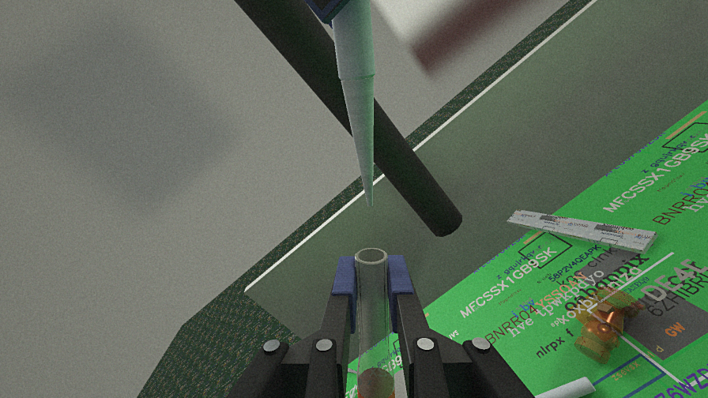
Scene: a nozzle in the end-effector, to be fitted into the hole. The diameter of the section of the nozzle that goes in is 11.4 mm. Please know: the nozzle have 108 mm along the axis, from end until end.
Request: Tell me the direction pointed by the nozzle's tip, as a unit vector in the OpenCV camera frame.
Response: [0.11, 0.89, 0.43]

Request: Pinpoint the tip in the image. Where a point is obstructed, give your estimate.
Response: [370, 205]

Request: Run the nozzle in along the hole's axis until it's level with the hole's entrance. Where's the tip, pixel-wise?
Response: [372, 256]

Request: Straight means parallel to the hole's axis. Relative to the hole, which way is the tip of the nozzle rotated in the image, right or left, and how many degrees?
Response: Right, 3 degrees

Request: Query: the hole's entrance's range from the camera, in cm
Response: 13.4 cm

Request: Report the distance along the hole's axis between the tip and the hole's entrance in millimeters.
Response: 24 mm

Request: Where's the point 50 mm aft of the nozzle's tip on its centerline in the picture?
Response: [357, 77]

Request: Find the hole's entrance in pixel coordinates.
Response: [371, 255]

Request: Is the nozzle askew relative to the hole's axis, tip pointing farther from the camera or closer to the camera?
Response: Farther

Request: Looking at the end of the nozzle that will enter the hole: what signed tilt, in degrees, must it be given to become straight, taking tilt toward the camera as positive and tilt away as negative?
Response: 8°
